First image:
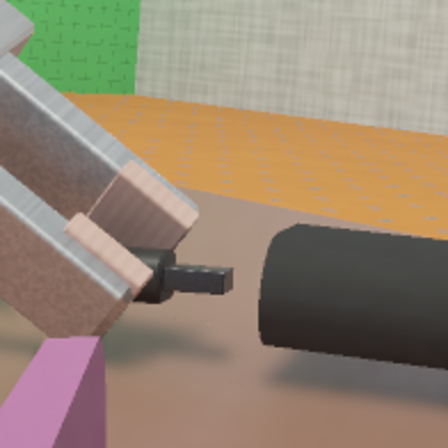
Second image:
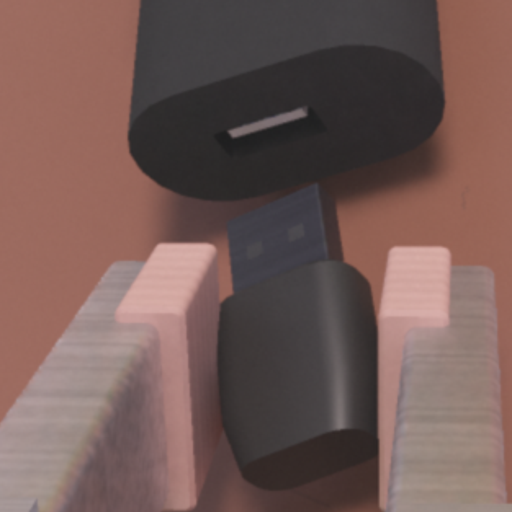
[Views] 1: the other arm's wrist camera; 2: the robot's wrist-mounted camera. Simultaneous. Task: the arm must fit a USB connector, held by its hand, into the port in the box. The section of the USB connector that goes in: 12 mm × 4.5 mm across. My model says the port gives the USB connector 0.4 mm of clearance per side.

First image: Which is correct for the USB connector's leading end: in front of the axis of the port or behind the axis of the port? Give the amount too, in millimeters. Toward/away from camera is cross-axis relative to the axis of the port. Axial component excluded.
0.6 mm in front
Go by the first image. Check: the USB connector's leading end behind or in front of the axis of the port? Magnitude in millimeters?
0.6 mm in front
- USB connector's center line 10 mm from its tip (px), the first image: (178, 277)
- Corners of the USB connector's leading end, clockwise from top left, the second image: (224, 220), (316, 181), (336, 200), (245, 239)
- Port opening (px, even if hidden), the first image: (284, 281)
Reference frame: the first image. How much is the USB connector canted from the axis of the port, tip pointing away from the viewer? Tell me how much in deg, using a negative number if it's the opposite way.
5
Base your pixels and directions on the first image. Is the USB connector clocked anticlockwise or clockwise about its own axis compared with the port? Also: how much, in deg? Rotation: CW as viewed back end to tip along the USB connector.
4° anticlockwise
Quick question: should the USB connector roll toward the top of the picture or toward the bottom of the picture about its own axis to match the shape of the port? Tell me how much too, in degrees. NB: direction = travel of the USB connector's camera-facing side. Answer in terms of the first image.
4° down
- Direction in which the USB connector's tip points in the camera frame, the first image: [0.98, 0.07, -0.17]
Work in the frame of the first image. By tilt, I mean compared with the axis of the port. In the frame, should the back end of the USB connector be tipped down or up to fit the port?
up
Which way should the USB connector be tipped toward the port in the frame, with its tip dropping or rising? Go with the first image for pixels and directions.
dropping
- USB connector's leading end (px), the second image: (280, 210)
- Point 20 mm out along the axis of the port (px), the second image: (268, 273)
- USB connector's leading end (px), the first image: (228, 281)
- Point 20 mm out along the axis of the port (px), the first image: (185, 269)
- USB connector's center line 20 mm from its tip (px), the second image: (299, 360)
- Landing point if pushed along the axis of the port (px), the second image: (281, 137)
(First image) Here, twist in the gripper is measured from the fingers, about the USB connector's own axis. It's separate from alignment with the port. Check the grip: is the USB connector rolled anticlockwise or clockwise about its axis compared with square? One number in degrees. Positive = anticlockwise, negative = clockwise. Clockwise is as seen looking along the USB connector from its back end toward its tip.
25
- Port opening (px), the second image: (270, 133)
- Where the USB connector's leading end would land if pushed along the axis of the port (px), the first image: (283, 288)
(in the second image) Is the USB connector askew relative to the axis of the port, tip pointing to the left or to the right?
Left
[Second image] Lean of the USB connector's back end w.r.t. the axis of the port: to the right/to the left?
Right
